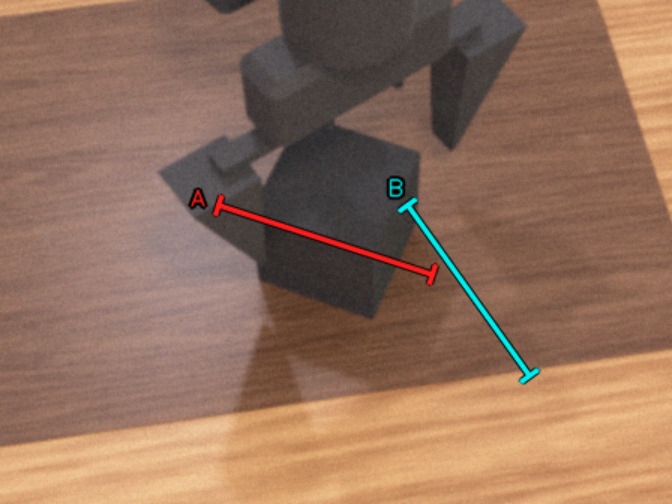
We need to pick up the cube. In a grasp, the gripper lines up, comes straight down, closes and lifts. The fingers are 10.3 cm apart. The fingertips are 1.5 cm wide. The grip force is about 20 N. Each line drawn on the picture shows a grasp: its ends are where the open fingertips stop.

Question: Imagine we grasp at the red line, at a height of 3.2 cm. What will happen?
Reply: It's held firmly, and lifts cleanly.
